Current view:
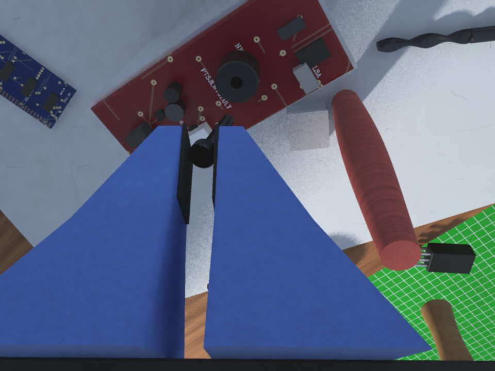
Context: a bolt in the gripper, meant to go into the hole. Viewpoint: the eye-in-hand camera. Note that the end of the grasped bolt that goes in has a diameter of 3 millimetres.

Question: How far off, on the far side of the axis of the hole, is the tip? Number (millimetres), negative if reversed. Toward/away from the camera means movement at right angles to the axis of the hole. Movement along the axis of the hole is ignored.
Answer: -2.5
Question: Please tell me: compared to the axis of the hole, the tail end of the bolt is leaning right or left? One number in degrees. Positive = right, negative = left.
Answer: -10.9
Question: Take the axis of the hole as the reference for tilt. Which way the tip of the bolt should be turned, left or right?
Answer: It should be turned to the left.
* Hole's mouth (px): (236, 82)
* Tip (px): (228, 119)
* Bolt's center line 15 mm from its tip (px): (208, 147)
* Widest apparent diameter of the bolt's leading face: 13 px
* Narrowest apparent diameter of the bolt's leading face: 11 px
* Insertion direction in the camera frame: [0.06, -0.52, 0.85]
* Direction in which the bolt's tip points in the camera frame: [0.26, -0.50, 0.83]
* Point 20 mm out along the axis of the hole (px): (230, 107)
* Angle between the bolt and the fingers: 35.2°
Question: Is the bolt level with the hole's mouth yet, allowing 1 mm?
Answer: No
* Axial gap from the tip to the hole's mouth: 34.0 mm
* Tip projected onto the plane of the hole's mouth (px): (238, 75)
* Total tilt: 11.2°
